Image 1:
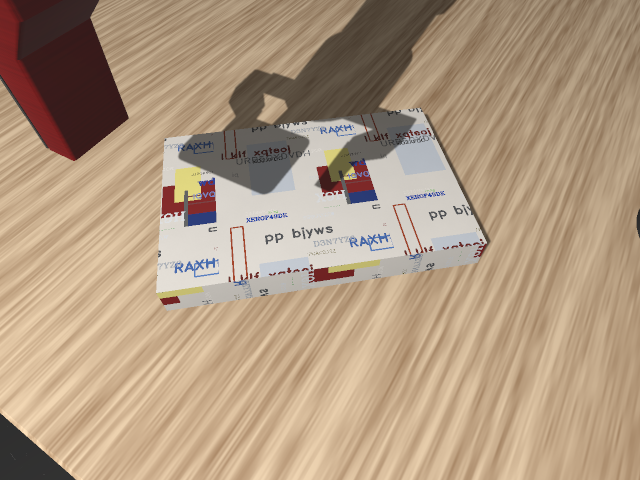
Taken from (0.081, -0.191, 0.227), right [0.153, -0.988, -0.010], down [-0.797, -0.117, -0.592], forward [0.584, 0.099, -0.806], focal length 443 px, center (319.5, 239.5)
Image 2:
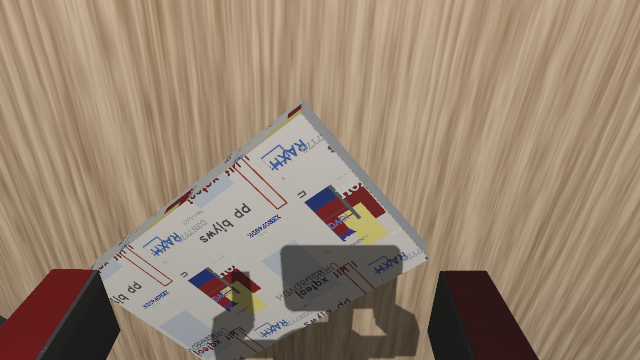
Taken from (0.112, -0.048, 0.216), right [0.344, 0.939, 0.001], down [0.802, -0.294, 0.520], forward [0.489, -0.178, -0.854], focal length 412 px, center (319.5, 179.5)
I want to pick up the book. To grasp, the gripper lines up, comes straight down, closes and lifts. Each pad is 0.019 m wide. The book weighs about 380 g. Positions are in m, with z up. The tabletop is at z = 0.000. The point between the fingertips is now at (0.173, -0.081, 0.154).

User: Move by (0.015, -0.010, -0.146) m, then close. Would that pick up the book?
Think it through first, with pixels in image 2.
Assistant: Open fingertips: (227, 115) and (356, 116)
Their height above the table: 0.008 m
Way in: clear.
The fingers overlap it by 0.013 m from their tips.
They meet a corner or a slope.
That's too steep for friction to hold.
Answer: No.

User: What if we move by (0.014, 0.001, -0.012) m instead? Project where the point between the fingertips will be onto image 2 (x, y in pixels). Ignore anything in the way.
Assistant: (303, 300)

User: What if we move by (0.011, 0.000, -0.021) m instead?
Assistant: (295, 267)

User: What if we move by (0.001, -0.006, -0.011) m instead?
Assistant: (253, 276)
